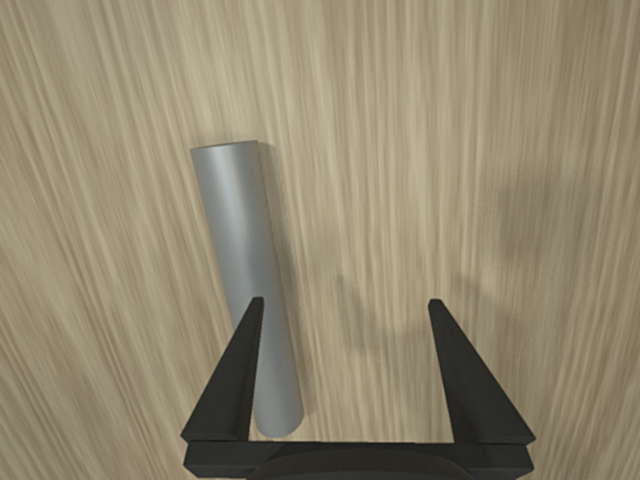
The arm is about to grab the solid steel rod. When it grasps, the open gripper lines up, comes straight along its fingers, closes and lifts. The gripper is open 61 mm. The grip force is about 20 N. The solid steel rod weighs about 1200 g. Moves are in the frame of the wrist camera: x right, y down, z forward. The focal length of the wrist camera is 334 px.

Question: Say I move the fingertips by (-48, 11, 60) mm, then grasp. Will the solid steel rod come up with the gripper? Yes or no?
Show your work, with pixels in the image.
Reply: Open fingertips: (195, 300) and (305, 301)
Their height above the table: 28 mm
Way in: clear.
The fingers overlap it by 7 mm from their tips.
They meet a corner or a slope.
That's too steep for friction to hold.
Answer: No
